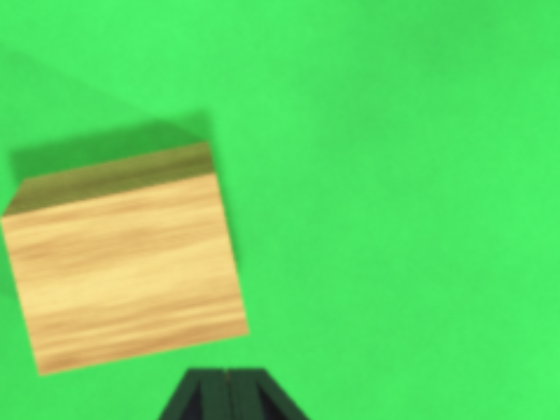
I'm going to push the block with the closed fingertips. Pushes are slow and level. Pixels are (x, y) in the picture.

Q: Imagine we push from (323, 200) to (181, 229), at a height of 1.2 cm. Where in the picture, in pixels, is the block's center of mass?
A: (128, 251)

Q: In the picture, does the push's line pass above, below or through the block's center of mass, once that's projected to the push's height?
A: Through it

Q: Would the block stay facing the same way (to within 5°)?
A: Yes.
